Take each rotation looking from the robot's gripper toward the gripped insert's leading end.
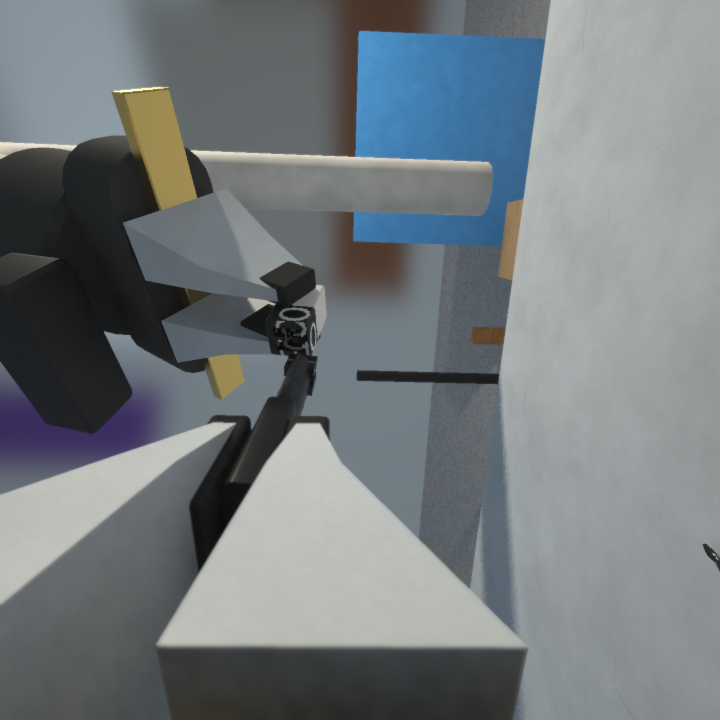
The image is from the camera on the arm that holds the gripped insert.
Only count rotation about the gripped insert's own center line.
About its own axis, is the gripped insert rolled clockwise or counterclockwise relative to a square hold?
clockwise
